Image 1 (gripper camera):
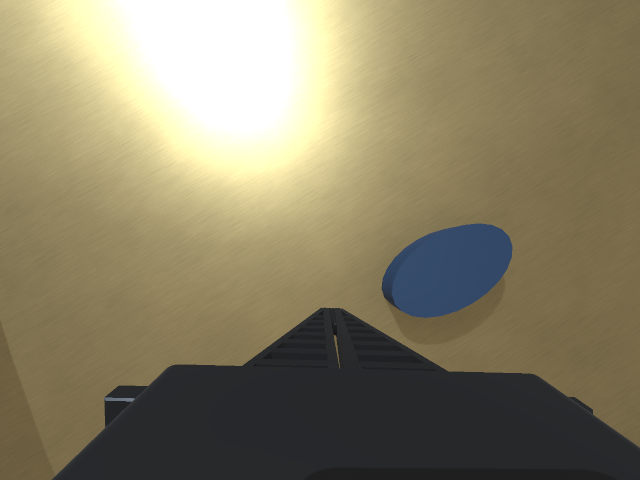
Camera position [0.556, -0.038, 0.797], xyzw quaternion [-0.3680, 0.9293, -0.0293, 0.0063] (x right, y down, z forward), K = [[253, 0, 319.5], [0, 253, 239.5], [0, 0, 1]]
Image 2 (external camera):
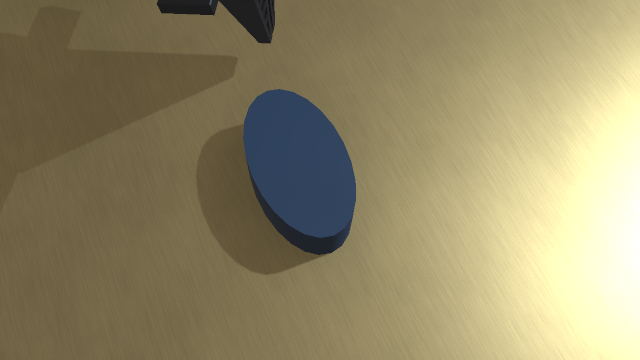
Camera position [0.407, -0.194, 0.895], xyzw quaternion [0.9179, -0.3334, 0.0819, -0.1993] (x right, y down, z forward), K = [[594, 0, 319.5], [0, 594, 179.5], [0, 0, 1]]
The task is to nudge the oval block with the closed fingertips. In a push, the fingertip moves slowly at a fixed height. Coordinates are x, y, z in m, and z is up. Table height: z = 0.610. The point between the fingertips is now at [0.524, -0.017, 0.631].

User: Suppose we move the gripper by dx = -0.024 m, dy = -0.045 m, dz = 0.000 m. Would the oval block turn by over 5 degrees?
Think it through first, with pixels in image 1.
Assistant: The push goes from [331, 313] to [405, 286].
In image 1, it goes mostly right.
The center of mass is at [442, 268]. Projected to the push's height, it's at [448, 269].
The push's line passes through the center of mass.
Pushing right, through the center of mass, slides it with almost no turn.
Answer: No.

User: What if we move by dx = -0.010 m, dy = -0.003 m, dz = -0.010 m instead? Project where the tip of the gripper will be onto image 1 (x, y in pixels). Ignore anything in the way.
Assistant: [344, 316]
